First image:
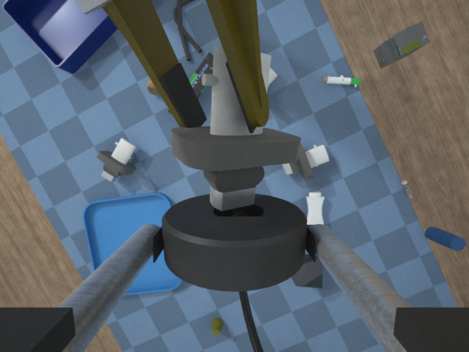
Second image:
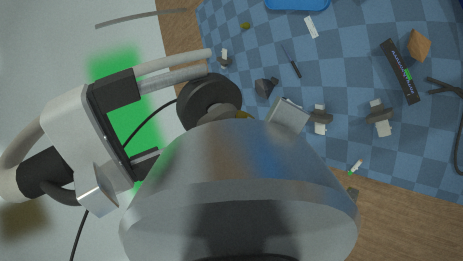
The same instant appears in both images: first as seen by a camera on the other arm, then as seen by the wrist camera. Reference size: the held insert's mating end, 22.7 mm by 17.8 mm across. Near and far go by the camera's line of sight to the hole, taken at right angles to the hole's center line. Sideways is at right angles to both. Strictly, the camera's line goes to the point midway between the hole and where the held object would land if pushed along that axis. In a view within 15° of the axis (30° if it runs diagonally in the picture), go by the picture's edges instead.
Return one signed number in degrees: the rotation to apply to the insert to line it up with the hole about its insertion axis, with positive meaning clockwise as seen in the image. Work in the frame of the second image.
31

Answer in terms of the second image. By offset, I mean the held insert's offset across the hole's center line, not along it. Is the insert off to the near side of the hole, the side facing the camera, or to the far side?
near

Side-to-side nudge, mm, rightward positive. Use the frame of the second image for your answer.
-3.9 mm

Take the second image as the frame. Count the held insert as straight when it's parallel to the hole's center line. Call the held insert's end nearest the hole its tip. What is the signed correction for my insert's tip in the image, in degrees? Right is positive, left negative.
-10°

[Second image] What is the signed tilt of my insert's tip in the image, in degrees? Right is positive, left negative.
10°
